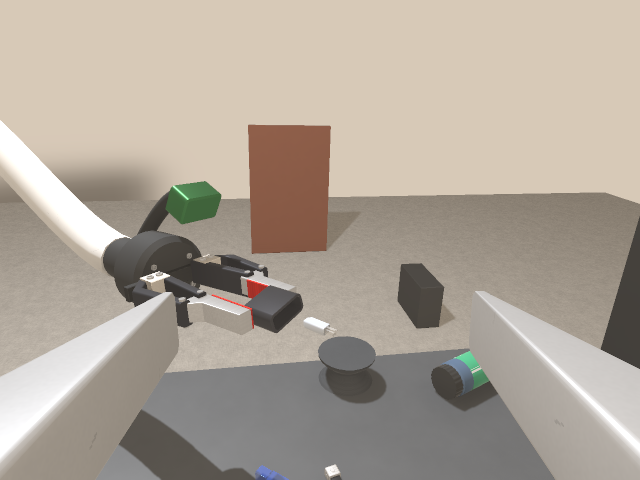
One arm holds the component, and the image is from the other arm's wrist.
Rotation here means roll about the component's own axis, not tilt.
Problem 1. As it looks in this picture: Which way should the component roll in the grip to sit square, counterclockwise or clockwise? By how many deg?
14° clockwise

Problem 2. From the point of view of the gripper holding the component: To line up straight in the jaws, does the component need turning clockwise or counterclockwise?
Counterclockwise
